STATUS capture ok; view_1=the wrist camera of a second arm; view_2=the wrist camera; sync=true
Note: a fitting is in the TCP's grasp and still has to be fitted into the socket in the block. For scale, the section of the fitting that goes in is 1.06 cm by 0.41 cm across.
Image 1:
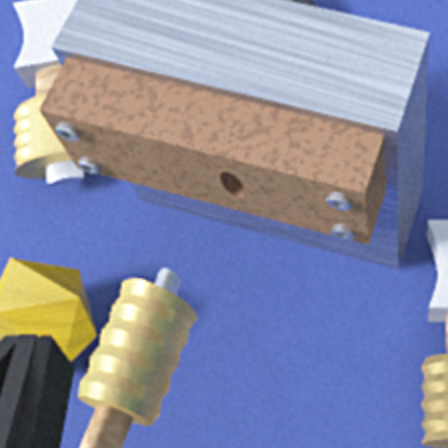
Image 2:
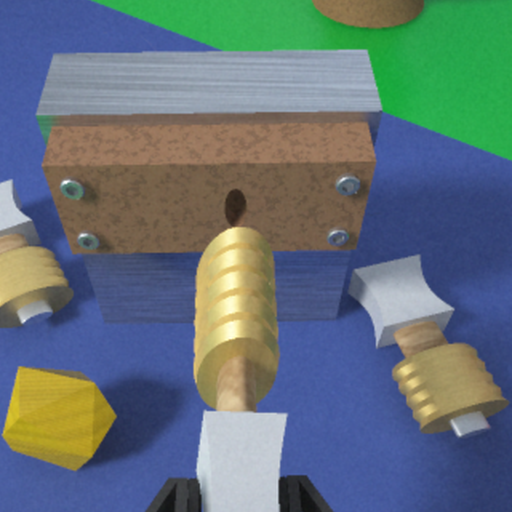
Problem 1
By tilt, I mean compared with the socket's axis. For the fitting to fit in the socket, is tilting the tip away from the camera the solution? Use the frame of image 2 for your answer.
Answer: Yes
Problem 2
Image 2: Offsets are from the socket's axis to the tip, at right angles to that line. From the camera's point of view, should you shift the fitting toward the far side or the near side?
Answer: The far side
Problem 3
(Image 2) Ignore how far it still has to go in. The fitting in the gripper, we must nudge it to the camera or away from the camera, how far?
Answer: Away from the camera, 11.7 mm.
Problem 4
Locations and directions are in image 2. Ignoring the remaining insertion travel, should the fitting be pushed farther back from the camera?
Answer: Yes.
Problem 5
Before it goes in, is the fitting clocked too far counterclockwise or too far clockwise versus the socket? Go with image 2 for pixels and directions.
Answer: clockwise
